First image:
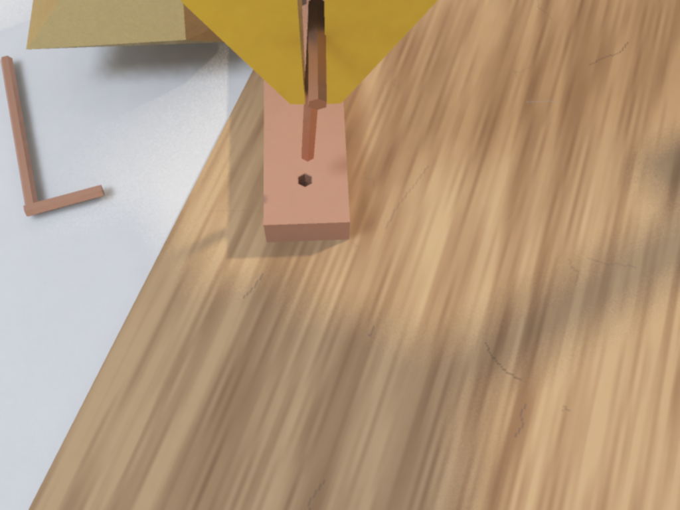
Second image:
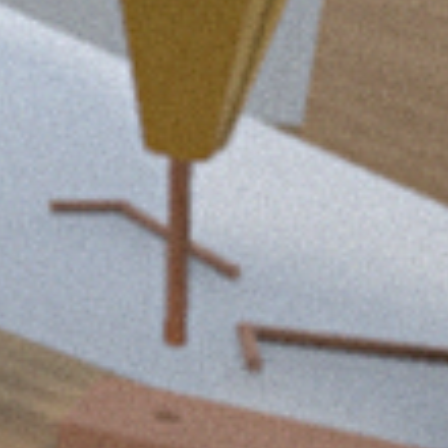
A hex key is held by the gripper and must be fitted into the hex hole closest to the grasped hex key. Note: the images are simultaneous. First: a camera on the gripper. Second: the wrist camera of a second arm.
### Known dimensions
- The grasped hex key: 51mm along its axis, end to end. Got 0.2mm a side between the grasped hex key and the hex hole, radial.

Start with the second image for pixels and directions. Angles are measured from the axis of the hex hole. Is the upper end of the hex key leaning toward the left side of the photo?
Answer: Yes

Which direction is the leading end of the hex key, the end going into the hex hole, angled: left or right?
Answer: right

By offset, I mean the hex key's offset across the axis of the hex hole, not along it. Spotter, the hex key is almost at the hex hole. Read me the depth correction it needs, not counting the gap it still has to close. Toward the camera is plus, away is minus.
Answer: -1.0 mm

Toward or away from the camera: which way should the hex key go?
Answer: Away from the camera

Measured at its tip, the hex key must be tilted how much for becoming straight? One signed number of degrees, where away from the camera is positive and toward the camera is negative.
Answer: -2.5°

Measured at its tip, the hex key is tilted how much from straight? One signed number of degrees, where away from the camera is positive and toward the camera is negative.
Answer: +2.5°

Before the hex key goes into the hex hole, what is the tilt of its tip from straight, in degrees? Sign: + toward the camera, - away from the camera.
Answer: -2.5°
